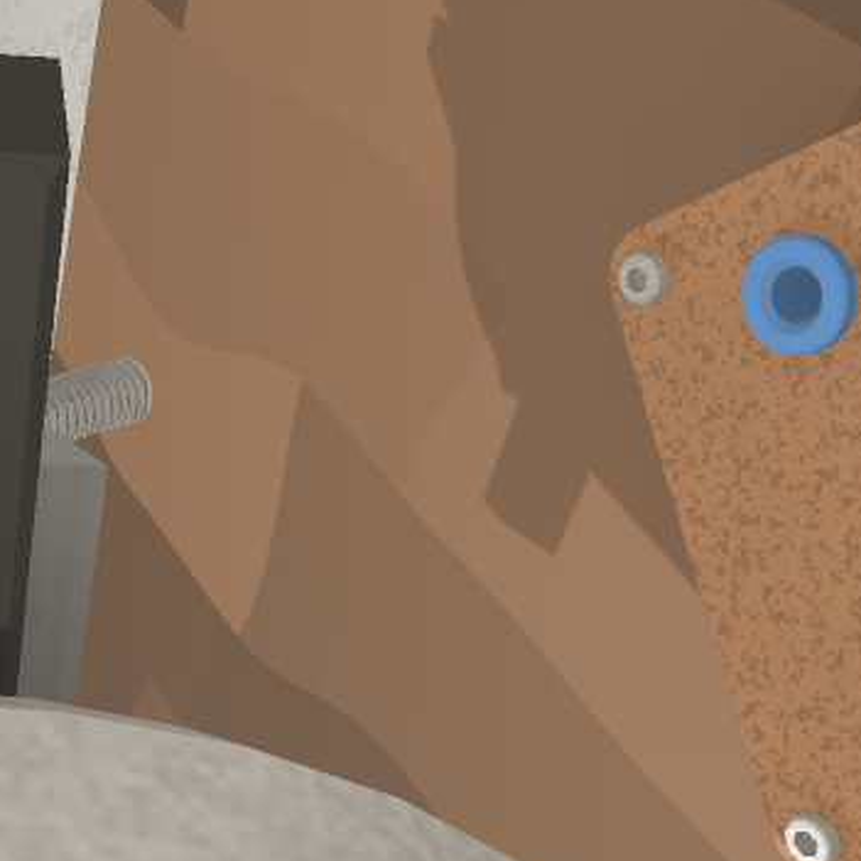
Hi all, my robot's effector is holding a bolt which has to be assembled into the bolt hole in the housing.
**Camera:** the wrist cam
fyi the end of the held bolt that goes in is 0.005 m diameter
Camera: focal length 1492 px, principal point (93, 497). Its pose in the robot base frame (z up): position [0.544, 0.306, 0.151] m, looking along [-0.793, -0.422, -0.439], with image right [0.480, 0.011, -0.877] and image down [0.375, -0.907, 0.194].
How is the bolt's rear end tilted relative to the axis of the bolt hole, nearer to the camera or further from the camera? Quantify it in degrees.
Nearer, 8°

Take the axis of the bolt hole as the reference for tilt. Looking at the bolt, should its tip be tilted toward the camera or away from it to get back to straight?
toward

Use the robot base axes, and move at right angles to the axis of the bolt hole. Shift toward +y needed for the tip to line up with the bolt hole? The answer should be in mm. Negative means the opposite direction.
-3.1

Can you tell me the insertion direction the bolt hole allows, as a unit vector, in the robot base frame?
[0.00, 0.00, -1.00]

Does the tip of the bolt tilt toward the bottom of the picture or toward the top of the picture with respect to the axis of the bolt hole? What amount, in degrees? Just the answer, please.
Up, 4°

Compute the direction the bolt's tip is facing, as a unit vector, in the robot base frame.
[-0.16, 0.01, -0.99]

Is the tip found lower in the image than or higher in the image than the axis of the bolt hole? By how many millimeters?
Higher, 3.0 mm

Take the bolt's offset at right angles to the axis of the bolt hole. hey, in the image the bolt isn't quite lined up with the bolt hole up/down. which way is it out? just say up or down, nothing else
up

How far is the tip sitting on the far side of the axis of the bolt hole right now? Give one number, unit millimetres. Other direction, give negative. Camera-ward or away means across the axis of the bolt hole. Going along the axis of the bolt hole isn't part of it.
-1.1
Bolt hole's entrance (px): (790, 296)
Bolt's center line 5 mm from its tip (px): (79, 403)
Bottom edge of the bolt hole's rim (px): (795, 325)
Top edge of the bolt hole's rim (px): (785, 267)
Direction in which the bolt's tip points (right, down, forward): [0.79, -0.26, 0.56]
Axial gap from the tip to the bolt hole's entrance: 73.4 mm
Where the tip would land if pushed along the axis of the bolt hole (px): (794, 264)
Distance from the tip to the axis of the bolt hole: 3.1 mm
